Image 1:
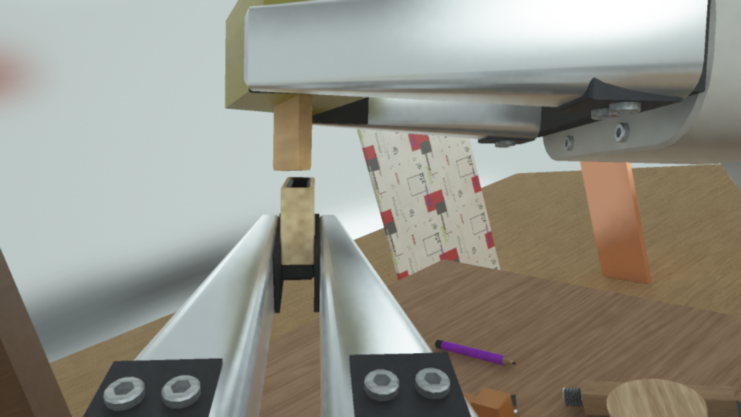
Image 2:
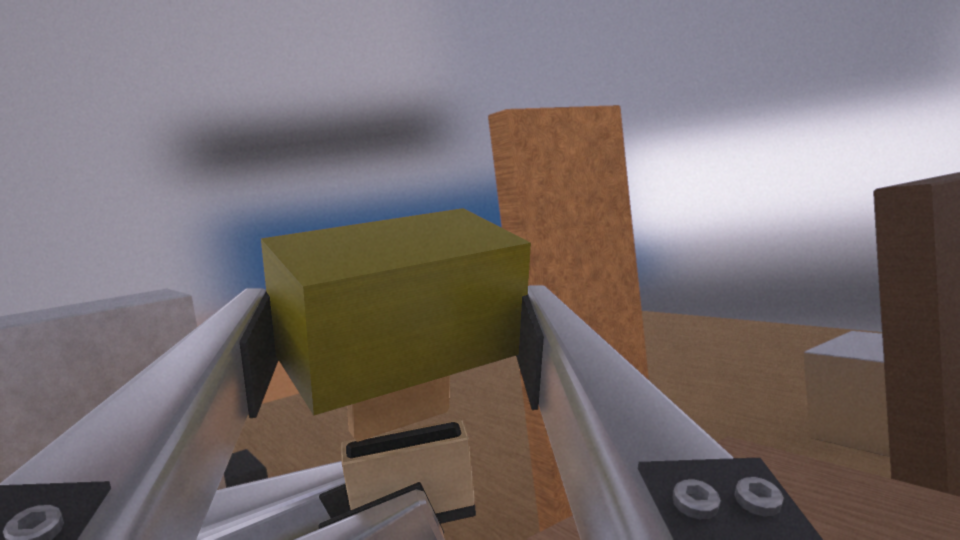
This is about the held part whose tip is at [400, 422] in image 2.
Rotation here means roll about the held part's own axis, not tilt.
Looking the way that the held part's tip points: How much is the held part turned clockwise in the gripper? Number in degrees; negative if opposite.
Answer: -26.7

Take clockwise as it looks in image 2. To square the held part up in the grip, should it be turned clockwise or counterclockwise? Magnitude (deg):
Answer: clockwise, 26.7°
